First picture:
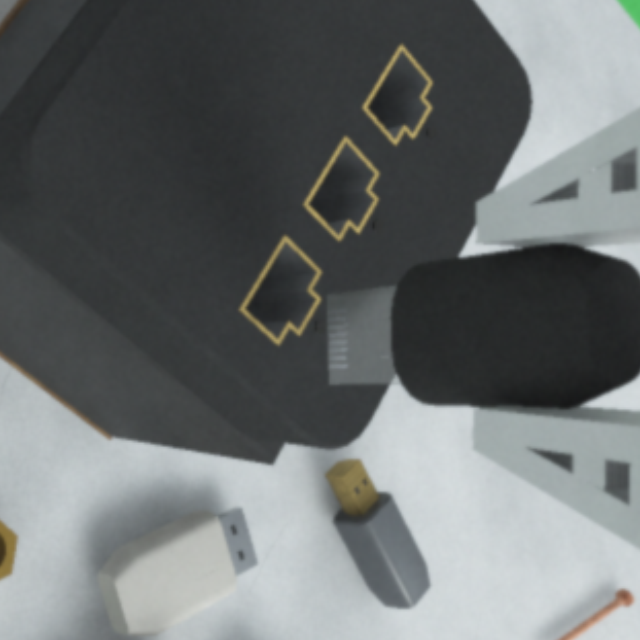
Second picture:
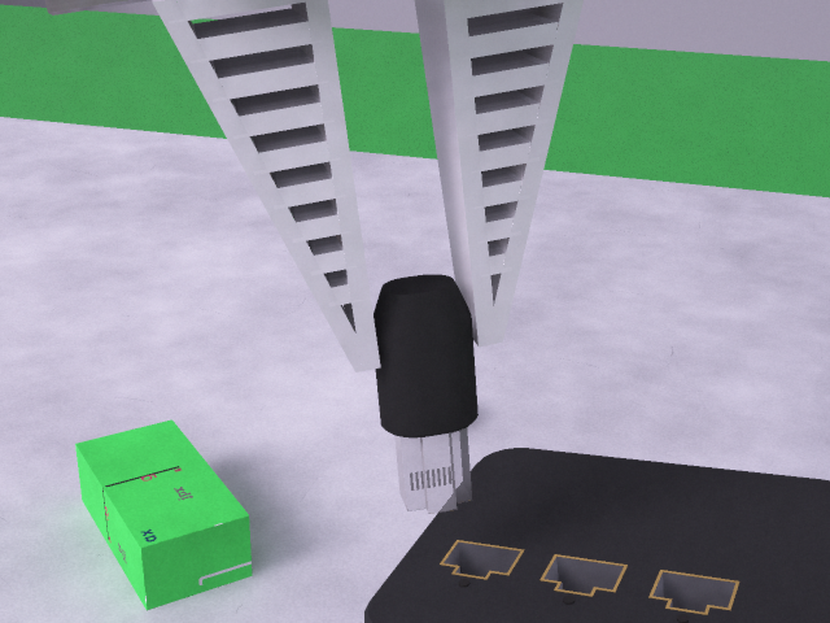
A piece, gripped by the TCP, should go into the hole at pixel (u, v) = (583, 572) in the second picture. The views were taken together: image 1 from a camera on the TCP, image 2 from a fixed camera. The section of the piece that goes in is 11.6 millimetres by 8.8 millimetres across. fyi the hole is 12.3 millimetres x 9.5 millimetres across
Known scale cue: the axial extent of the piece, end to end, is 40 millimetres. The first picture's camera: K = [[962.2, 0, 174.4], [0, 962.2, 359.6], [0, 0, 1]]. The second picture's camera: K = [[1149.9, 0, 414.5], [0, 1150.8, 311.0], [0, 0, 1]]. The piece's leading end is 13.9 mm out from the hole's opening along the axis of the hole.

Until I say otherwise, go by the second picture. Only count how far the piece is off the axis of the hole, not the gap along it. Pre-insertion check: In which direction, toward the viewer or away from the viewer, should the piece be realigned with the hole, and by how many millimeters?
Toward the viewer, 5.9 mm
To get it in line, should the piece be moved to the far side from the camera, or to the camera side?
To the camera side, 5.9 mm.
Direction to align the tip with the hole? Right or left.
Right
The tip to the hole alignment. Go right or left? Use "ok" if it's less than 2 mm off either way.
Right
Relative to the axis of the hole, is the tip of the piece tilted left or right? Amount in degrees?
Left, 2 degrees
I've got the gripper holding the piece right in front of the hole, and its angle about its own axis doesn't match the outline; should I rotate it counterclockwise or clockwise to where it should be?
Rotate it 36° clockwise.
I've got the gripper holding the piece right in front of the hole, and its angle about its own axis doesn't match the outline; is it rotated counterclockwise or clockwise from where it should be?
It's rotated 36° counterclockwise from where it should be.
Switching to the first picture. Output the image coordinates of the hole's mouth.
[342, 188]
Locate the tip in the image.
[346, 339]
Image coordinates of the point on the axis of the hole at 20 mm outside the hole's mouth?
[443, 167]
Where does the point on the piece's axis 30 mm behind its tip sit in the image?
[535, 327]
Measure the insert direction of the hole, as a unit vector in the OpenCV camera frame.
[-0.52, -0.01, 0.86]
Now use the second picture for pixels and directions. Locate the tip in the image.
[436, 498]
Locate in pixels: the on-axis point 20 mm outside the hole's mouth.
[576, 471]
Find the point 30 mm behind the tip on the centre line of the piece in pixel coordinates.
[422, 339]
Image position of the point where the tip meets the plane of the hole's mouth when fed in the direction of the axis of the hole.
[444, 565]
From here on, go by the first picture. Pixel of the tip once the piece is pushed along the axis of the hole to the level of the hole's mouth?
[281, 340]
